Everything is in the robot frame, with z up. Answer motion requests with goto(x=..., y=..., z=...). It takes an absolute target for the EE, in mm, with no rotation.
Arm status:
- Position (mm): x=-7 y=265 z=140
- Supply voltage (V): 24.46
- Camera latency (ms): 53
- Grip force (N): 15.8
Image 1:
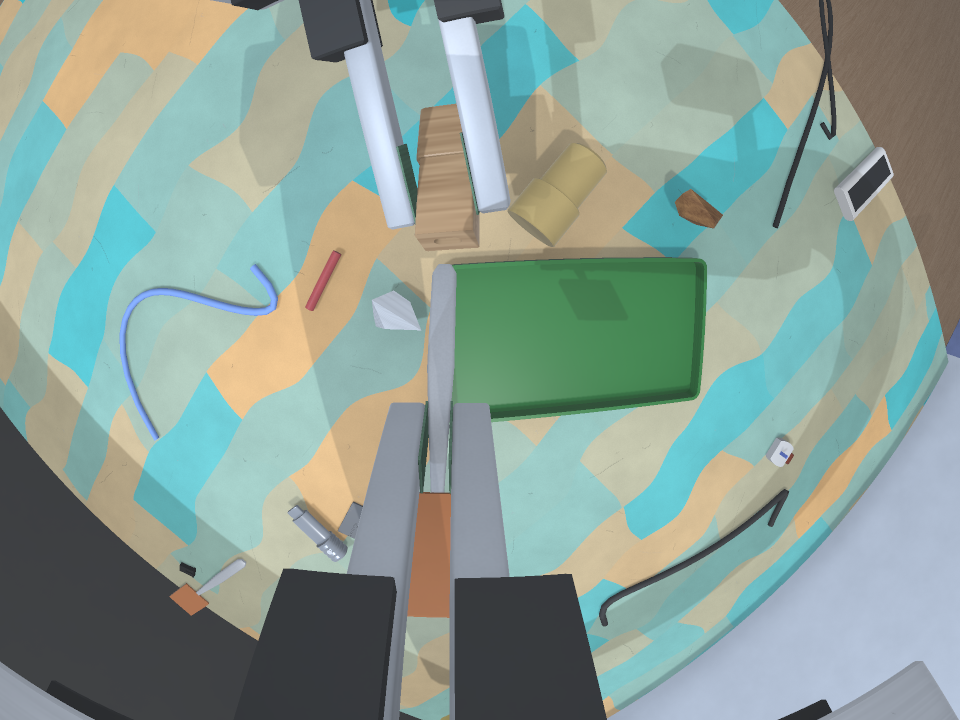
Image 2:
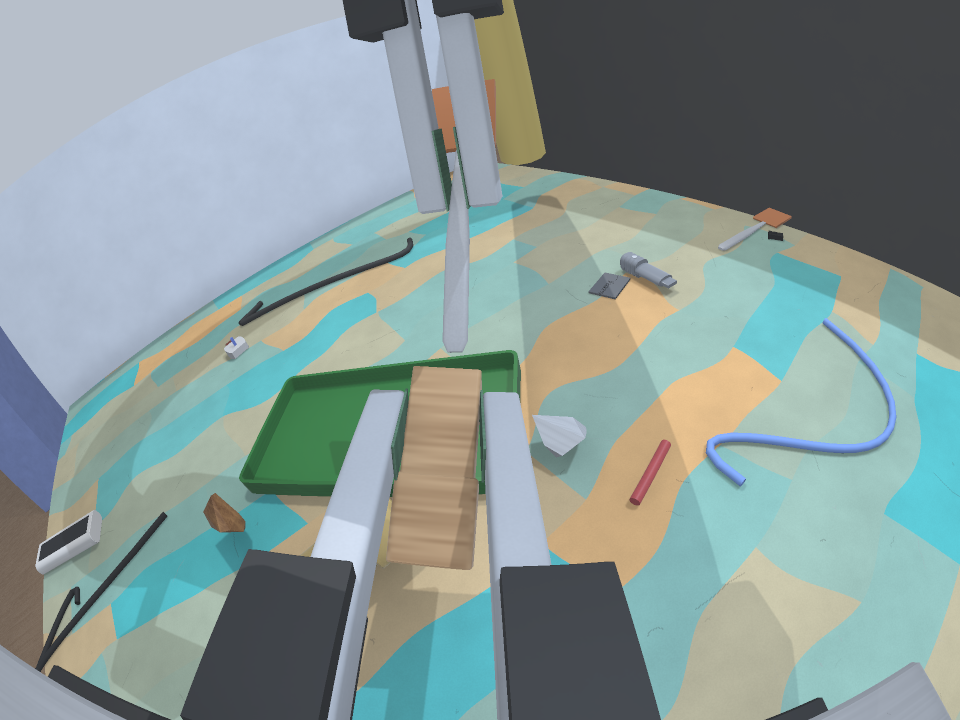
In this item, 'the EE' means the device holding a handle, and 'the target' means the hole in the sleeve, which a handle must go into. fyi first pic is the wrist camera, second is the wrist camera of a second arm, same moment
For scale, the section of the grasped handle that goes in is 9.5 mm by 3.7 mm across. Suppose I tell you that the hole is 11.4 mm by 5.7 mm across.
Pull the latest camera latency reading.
53 ms
